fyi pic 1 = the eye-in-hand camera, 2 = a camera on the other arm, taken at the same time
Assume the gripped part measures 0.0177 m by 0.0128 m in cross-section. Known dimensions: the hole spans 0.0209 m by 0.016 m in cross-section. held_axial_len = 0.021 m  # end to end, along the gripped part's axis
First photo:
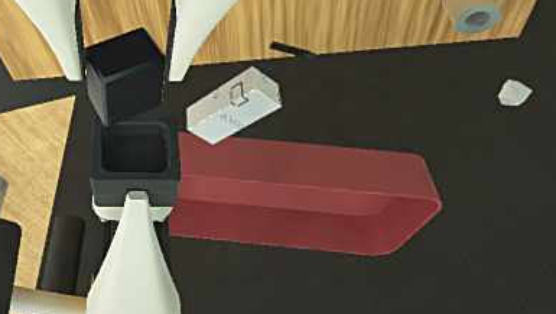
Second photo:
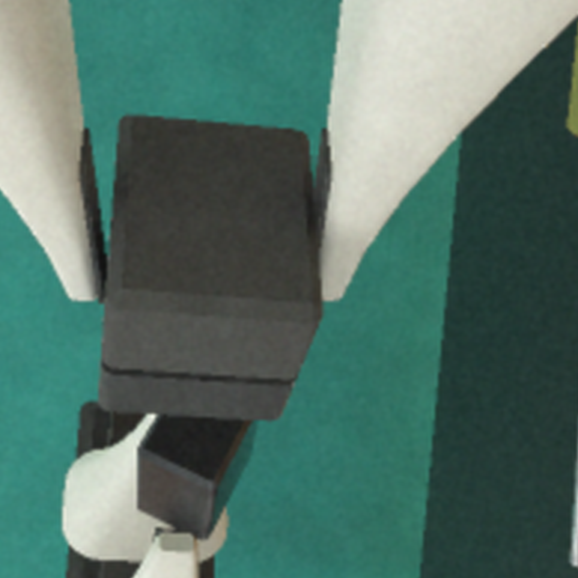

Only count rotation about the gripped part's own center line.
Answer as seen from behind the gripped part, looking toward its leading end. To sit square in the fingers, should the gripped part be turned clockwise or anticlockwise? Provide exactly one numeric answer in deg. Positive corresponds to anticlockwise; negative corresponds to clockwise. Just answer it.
-26.2
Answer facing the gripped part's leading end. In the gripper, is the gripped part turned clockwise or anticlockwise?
clockwise
